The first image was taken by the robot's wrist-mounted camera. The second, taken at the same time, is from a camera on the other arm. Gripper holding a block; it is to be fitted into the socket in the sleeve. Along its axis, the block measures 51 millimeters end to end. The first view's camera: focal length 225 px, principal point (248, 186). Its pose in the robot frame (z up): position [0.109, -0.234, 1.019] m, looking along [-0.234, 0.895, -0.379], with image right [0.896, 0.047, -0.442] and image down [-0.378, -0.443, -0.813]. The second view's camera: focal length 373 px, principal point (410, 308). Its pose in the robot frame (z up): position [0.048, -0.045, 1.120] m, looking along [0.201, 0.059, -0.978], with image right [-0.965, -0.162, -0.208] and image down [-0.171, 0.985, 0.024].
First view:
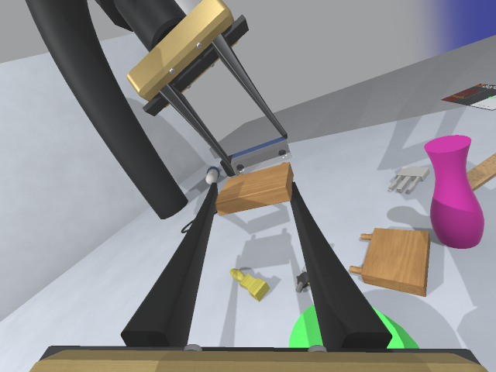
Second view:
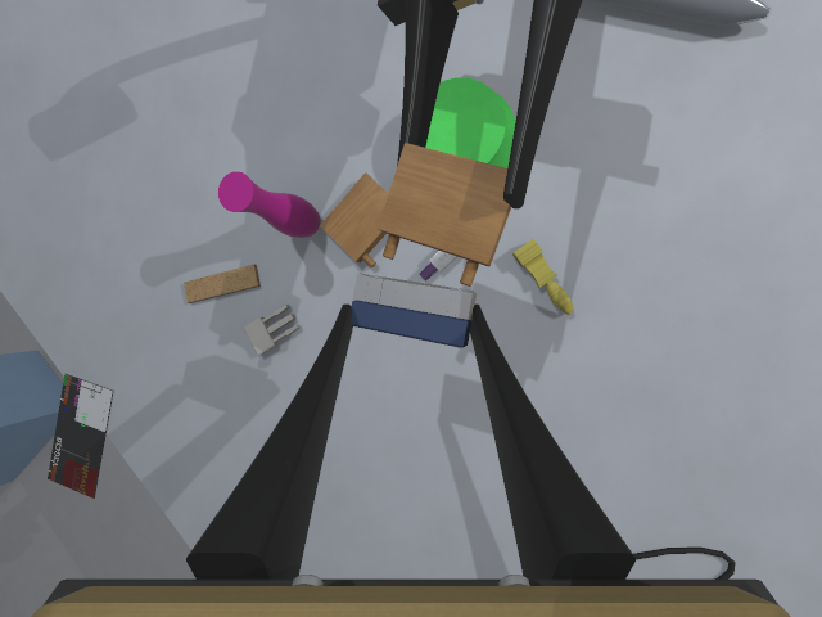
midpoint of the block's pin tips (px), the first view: (262, 170)
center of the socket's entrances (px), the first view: (261, 161)
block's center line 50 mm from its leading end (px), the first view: (250, 201)
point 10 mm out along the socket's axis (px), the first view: (261, 165)
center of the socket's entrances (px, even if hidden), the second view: (416, 283)
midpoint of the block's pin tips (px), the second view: (425, 271)
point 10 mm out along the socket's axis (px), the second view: (420, 261)
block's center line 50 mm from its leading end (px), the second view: (461, 163)
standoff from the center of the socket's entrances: 6.6 mm
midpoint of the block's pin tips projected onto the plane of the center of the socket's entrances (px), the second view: (422, 285)
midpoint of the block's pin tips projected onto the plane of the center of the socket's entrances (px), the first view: (262, 167)

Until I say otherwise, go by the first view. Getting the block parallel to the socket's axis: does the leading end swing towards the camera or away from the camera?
towards

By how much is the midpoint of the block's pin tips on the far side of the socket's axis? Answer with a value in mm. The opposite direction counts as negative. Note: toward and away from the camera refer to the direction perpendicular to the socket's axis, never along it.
6.4

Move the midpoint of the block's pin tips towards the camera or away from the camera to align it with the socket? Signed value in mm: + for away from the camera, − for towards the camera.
-6.4

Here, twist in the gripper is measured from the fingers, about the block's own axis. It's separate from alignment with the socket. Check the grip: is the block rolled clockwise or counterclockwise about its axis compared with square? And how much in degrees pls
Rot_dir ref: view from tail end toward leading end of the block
counterclockwise, 21°

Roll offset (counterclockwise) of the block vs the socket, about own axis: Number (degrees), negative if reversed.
1

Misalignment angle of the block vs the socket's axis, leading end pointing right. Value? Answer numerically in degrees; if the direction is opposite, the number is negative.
11

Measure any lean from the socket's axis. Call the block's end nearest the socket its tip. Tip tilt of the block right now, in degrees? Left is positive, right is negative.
-11°
